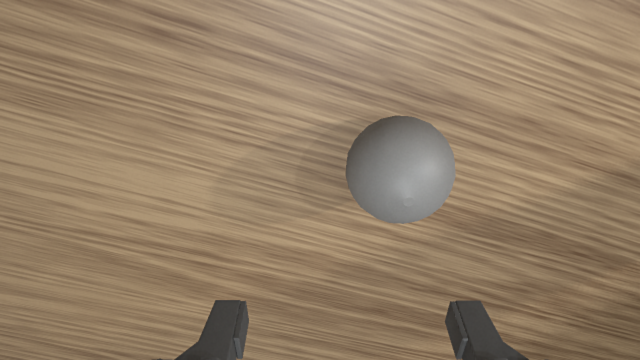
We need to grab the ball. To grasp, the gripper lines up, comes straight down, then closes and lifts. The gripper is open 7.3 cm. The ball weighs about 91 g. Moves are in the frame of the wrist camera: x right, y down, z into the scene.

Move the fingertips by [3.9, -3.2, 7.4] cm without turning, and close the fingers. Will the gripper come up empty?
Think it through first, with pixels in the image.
Open fingertips: [343, 208] and [476, 208]
Their height above the table: 6.8 cm
Way in: clear.
Between the pads: nothing. They close 0.2 cm short of it.
Answer: Yes.
